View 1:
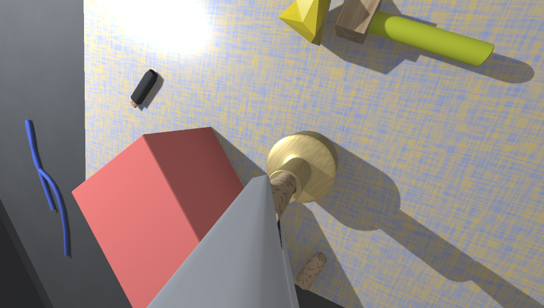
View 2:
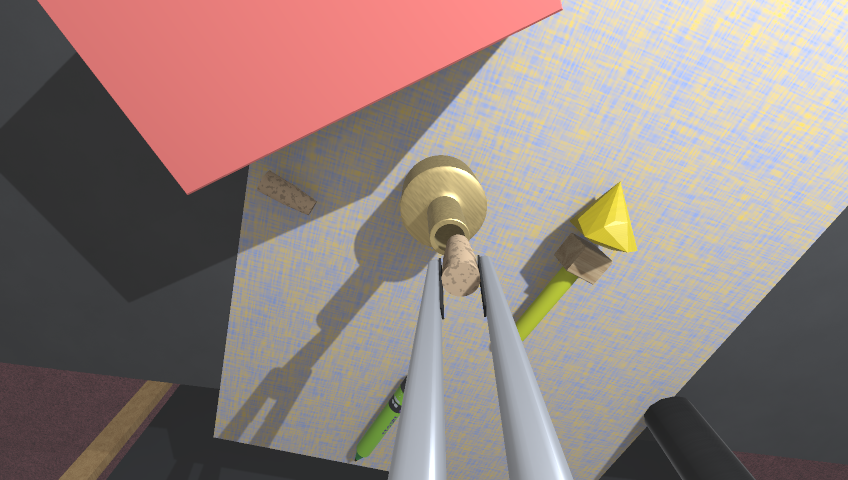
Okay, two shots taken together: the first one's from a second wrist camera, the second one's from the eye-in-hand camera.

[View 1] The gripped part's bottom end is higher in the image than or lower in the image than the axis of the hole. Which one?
higher

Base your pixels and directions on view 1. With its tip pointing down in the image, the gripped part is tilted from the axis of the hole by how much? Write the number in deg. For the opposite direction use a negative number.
-4.9

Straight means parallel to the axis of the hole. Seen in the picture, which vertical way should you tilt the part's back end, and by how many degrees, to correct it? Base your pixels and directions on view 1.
Up, 4.9°

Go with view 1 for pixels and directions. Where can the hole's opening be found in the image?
(283, 187)

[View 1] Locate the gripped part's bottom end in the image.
(286, 181)

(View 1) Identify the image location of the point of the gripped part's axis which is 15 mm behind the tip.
(276, 194)

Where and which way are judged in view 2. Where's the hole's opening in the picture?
(449, 238)

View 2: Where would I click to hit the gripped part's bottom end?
(457, 245)

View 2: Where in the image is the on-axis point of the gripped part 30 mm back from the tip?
(460, 276)

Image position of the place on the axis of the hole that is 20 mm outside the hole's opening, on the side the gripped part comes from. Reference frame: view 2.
(454, 258)

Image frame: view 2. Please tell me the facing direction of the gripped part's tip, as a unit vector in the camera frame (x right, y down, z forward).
[0.07, -0.37, 0.93]

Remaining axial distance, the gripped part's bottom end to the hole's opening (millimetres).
2.1 mm

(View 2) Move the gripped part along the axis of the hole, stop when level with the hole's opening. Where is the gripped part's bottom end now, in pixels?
(457, 243)

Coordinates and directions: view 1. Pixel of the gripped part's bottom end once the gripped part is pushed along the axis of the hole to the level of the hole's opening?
(287, 180)
